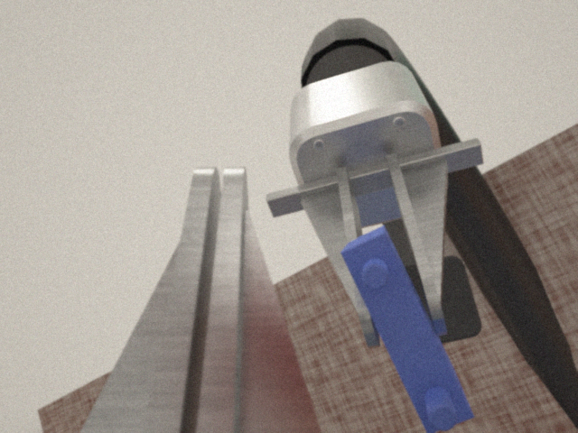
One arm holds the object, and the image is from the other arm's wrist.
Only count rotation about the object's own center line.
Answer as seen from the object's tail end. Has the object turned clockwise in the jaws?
Yes

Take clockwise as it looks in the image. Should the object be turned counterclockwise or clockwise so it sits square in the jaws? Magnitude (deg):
Clockwise, 11°
